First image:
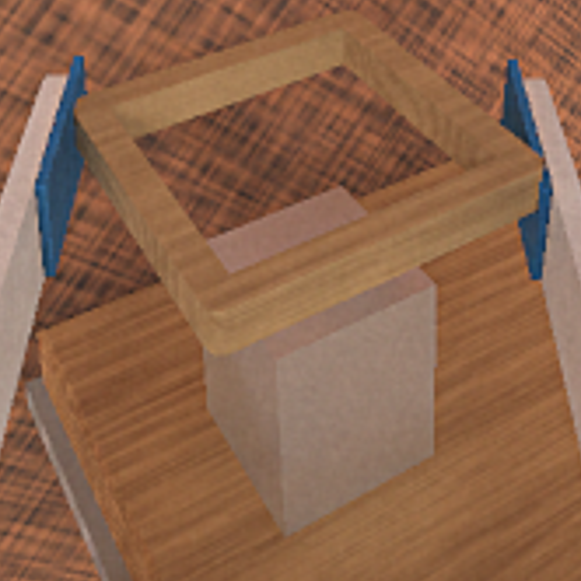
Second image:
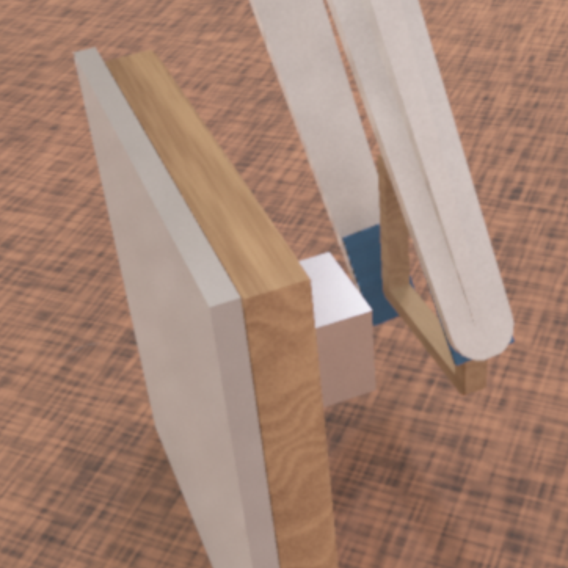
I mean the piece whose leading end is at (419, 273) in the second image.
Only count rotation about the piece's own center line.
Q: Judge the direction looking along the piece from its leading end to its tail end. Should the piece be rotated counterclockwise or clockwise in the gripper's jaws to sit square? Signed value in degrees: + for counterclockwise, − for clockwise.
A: 30
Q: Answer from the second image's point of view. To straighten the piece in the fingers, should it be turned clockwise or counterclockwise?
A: Counterclockwise
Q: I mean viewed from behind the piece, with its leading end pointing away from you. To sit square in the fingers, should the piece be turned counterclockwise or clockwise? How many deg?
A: Clockwise, 30°
